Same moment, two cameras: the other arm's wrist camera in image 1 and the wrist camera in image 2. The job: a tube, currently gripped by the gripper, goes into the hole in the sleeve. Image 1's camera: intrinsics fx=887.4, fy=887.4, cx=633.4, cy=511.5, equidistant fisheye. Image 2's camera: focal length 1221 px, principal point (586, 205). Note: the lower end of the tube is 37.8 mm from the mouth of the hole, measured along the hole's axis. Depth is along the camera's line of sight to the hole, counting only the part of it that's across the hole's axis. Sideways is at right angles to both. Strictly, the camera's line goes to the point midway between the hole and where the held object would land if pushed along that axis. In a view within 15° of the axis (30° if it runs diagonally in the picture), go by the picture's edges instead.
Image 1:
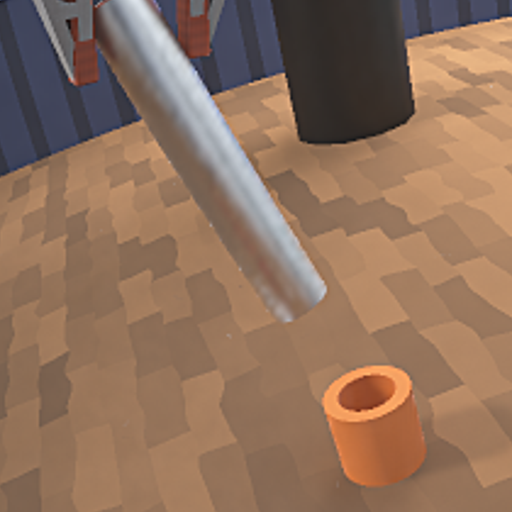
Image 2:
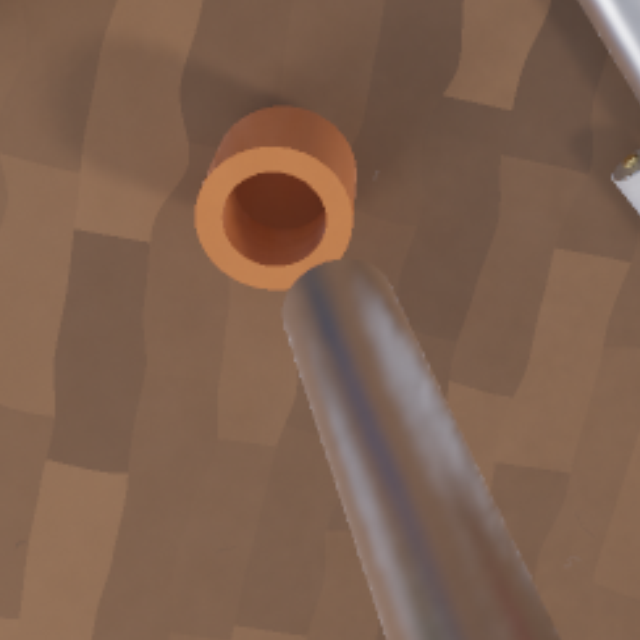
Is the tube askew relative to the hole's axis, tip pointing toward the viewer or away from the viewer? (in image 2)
toward
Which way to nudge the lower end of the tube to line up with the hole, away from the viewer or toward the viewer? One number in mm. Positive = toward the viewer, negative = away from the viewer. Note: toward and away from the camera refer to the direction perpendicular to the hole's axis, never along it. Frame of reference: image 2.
-2.9
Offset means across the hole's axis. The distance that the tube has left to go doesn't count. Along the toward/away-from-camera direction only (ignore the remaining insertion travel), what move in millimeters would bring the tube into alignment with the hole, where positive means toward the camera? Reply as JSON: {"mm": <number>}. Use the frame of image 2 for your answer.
{"mm": -2.9}
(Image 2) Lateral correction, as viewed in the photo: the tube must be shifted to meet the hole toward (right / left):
Left
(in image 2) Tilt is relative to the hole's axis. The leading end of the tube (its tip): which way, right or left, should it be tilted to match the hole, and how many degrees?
Right, 15°
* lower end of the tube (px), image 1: (299, 302)
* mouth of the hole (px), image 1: (366, 392)
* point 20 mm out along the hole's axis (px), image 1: (351, 336)
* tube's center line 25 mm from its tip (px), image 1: (252, 228)
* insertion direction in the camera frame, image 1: [0.03, 0.71, 0.71]
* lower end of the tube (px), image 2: (338, 306)
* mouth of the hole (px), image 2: (274, 219)
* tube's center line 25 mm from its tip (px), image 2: (378, 407)
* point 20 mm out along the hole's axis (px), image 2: (263, 264)
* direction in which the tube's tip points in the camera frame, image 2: [-0.38, -0.46, 0.80]
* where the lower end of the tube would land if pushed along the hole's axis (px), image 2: (346, 215)
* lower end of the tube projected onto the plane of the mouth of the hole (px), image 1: (332, 413)
